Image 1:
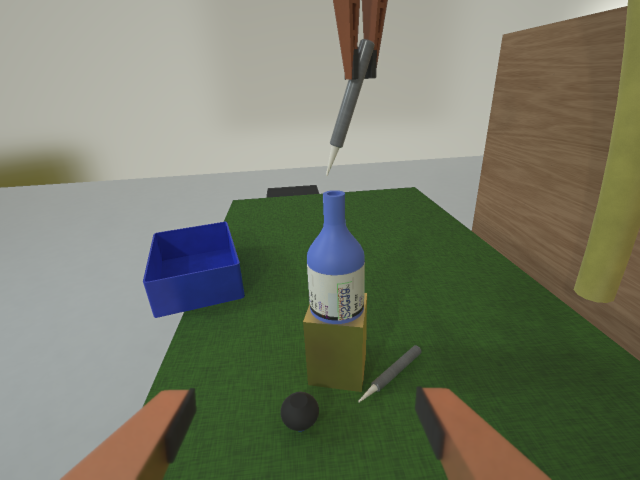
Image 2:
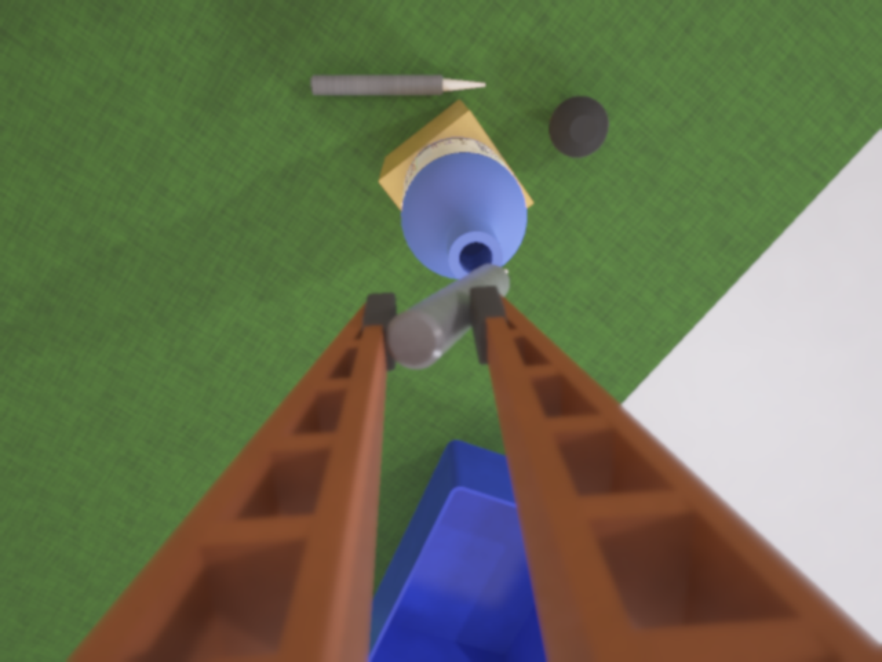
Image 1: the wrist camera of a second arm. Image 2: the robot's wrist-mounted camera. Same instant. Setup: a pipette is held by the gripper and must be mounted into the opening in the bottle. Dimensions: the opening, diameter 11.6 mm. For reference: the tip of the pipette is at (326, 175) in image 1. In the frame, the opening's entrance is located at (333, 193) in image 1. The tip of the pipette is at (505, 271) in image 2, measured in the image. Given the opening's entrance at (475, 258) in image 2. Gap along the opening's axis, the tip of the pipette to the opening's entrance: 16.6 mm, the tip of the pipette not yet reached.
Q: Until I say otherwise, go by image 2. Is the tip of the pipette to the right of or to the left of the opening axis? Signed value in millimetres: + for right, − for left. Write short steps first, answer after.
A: Leading end at (505, 271), opening at (475, 258)
Gap along the axis ≈ 16.6 mm
Pushed straight in, it lands at (499, 256)
Its miss has a component of 22.9 px right
Scale that way ≈ 2.99 px/mm
Offset = 22.9 / 2.99 = 7.7 mm
So: 7.7
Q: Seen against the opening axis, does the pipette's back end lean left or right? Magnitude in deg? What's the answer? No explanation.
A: left, 12 degrees
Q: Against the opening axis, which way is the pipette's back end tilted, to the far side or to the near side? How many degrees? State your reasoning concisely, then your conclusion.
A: Leading end at (505, 271)
50 mm back along its center line: (471, 297)
If it were straight, that would be at (530, 333)
The difference has a component of 49.0 px to the near side
At about 3.79 px/mm, that's 49.0 / 3.79 = 12.9 mm
Its back end leans asin(12.9 / 50) = 15° that way, so its leading end points to the far side
So: near side, 15 degrees
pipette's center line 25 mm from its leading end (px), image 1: (336, 144)
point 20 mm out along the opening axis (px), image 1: (333, 169)
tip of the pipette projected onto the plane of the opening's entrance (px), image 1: (327, 195)
